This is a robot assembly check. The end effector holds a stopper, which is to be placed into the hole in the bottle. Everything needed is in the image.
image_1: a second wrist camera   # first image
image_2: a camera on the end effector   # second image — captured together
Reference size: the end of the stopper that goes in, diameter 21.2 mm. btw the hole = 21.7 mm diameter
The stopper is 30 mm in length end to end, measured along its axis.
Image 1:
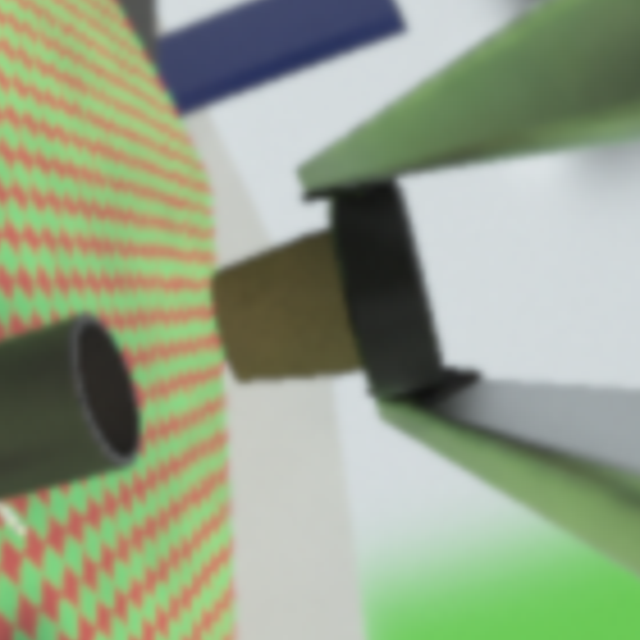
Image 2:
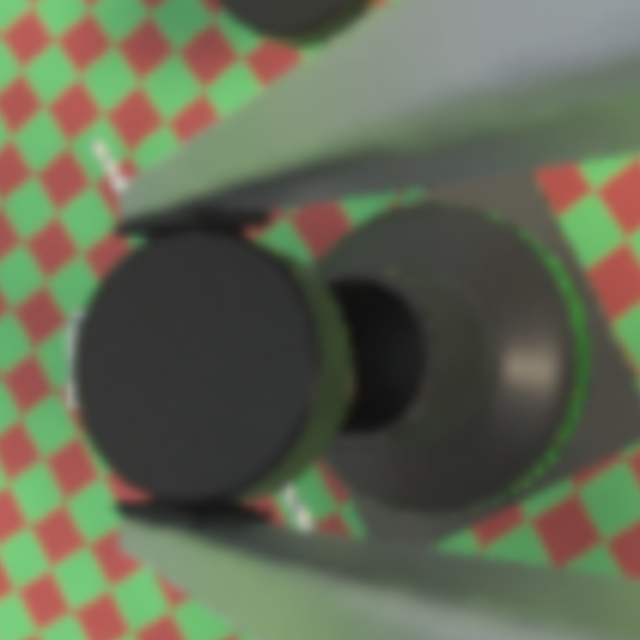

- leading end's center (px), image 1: (228, 326)
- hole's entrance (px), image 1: (109, 389)
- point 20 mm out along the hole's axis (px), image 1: (231, 351)
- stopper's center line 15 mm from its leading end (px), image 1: (326, 303)
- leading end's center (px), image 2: (288, 383)
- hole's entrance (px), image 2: (351, 357)
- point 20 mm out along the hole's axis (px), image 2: (301, 356)
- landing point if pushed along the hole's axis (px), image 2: (340, 382)
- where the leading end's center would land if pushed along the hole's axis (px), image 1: (104, 365)
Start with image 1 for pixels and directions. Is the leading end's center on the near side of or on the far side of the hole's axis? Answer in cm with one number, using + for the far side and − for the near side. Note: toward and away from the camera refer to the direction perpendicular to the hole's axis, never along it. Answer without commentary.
0.1
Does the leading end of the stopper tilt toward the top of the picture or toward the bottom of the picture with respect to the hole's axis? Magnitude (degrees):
5° up
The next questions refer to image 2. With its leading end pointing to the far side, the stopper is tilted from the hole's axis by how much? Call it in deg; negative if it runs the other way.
0
